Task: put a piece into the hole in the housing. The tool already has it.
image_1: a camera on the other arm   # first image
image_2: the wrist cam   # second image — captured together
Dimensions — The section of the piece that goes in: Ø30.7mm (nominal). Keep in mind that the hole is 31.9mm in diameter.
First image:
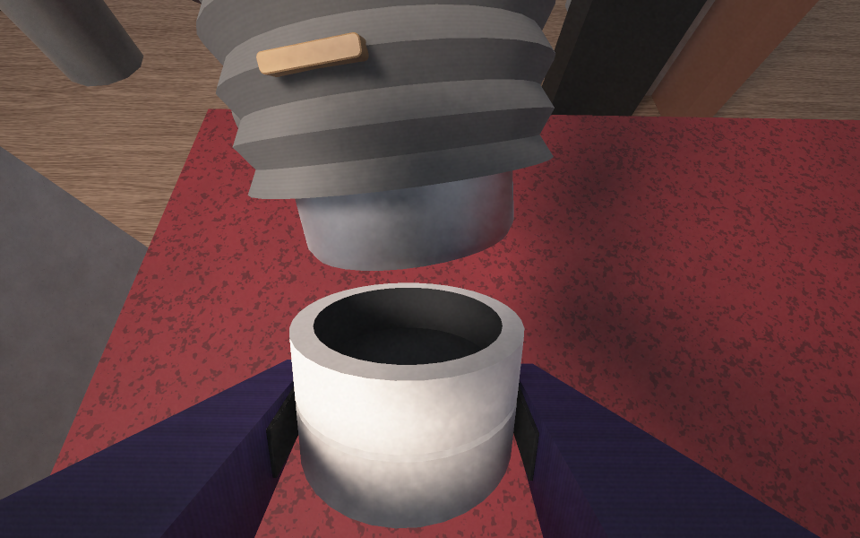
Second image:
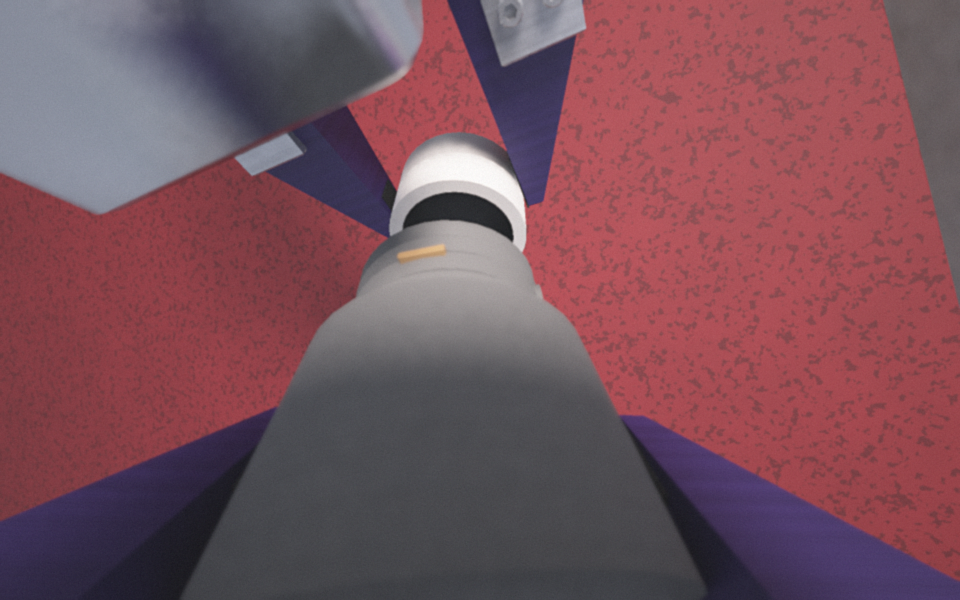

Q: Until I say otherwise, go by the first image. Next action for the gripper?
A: Tilt the piece's tail end 9° right and 6° farther from the camera, pivoting on its tip. Shift the piece 3 mm farther from the camera. Then guide it straight in.
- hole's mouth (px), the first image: [409, 316]
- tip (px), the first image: [412, 234]
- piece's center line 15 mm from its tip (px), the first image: [397, 130]
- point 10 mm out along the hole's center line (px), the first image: [410, 260]
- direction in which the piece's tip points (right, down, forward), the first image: [0.11, 0.92, 0.37]
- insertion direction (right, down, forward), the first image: [-0.03, 0.97, 0.26]
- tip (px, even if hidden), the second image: [448, 271]
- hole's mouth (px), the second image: [458, 238]
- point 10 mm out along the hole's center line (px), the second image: [456, 264]
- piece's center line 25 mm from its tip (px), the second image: [449, 345]
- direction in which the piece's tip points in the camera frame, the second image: [-0.07, -0.68, 0.73]
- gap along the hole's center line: 15 mm
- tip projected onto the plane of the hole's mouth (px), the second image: [452, 232]
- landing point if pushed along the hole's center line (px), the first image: [411, 322]
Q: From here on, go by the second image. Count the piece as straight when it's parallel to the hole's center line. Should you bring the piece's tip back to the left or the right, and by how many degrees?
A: The right, 4°
